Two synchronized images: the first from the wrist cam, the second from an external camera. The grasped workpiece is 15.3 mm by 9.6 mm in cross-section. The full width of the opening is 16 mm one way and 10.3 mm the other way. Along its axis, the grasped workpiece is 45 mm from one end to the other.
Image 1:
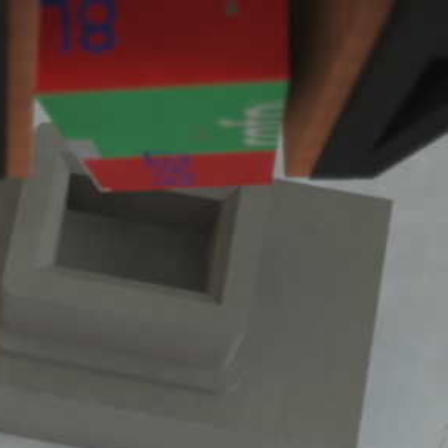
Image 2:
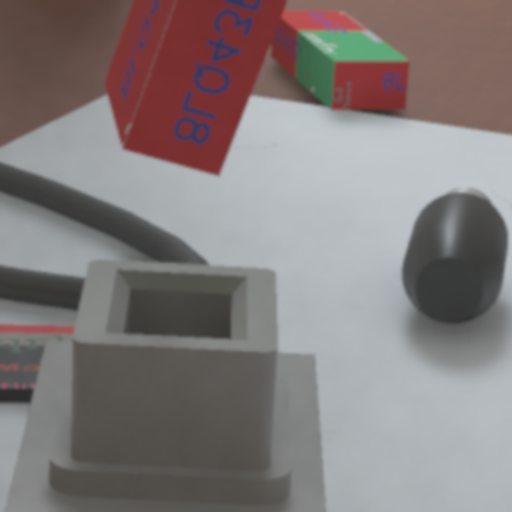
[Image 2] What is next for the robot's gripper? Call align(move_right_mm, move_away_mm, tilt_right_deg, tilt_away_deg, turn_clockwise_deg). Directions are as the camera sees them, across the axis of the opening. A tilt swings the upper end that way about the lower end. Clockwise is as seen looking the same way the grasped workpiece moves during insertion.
align(2.5, -2.3, -17, 7, 11)
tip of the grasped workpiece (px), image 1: [184, 134]
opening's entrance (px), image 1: [138, 226]
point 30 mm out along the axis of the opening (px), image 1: [172, 84]
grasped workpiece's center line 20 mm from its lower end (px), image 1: [175, 89]
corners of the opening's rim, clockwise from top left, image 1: [70, 166], [225, 194], [208, 289], [51, 259]
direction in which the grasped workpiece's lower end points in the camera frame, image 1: [0.16, -0.04, 0.99]
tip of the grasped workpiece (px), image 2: [160, 129]
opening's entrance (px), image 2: [179, 303]
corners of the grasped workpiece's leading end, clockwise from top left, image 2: [104, 83], [195, 109], [219, 176], [122, 149]
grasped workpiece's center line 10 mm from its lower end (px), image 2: [195, 34]
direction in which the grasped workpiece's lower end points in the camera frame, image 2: [-0.37, 0.81, 0.46]
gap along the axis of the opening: 16.7 mm
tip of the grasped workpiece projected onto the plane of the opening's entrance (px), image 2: [154, 294]
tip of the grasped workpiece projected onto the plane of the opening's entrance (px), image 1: [164, 208]
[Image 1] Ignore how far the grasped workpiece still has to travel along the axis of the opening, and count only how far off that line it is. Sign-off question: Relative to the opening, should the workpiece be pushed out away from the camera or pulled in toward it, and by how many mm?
In toward the camera, 2.6 mm
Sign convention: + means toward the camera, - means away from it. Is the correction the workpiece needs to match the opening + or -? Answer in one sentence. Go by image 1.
The correction is +.
